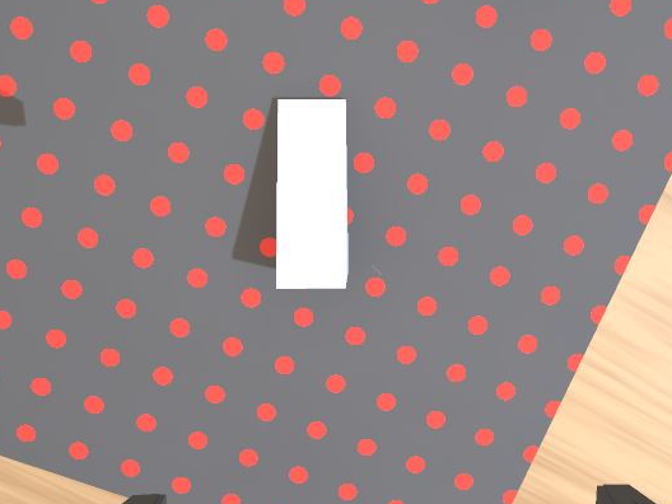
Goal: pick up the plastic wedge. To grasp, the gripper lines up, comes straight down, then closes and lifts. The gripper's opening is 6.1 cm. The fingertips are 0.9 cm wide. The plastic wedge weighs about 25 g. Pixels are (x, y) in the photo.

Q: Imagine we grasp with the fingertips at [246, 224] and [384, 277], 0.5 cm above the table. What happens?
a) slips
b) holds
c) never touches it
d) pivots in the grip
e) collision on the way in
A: b
